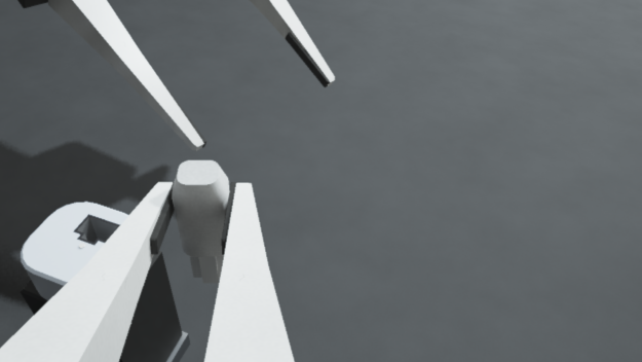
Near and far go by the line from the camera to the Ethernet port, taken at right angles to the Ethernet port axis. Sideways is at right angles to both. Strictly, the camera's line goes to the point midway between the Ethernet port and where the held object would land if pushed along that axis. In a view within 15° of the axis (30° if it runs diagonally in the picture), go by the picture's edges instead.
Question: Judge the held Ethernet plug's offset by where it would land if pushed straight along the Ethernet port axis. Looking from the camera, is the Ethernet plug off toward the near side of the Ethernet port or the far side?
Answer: Near side
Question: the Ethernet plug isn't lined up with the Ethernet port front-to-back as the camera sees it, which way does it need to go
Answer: back, away from the camera
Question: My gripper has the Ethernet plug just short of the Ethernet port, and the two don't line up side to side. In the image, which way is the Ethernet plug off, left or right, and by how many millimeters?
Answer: Right, 33.1 mm
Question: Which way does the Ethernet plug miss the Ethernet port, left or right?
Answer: right
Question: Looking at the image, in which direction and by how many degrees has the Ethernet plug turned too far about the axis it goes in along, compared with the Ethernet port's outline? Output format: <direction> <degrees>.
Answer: counterclockwise 23
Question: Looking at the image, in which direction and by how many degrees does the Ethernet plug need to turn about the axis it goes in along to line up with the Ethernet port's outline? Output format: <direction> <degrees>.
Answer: clockwise 23
